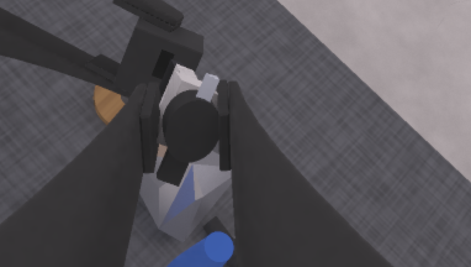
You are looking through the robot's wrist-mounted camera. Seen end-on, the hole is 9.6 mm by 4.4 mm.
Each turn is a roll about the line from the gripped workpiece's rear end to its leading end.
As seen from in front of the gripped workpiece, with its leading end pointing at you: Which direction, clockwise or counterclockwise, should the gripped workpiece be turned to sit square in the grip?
clockwise
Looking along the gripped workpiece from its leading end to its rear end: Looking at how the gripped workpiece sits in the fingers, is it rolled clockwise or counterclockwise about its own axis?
counterclockwise
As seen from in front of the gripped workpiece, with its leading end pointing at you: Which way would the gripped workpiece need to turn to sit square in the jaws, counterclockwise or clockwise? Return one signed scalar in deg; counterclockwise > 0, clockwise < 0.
-25.4
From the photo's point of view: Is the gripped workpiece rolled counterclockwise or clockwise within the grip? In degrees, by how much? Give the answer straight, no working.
clockwise, 25.4°
